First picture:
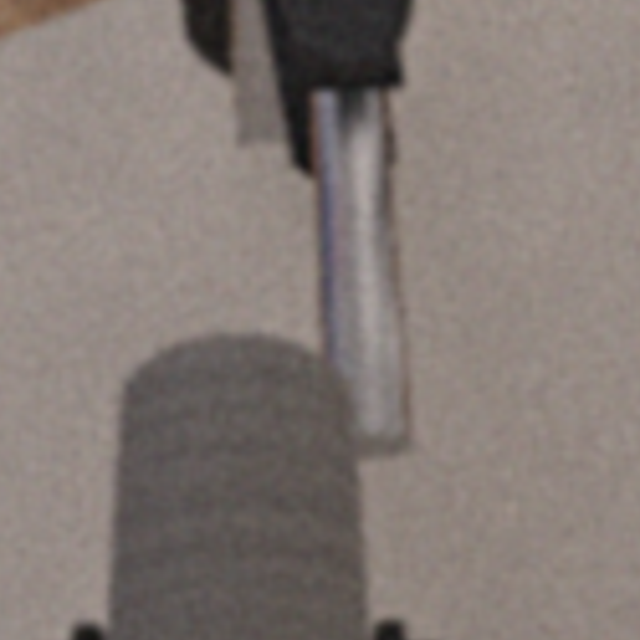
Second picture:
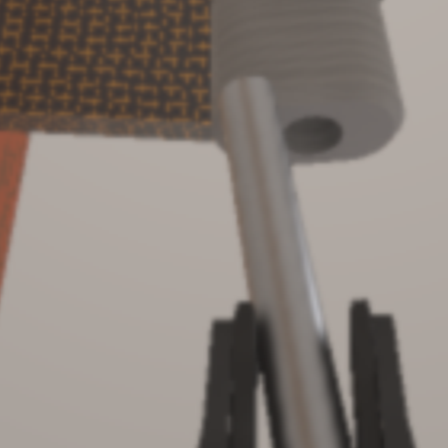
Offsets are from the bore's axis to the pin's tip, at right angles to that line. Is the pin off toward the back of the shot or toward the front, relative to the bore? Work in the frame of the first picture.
Toward the back
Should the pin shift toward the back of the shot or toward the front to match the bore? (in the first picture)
Toward the front
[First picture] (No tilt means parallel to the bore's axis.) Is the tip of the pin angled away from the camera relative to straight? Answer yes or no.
yes
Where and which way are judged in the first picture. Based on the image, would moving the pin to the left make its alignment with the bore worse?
No
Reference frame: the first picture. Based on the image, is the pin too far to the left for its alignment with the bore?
No
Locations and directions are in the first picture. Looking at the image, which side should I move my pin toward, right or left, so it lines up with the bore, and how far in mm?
Left, 9.0 mm
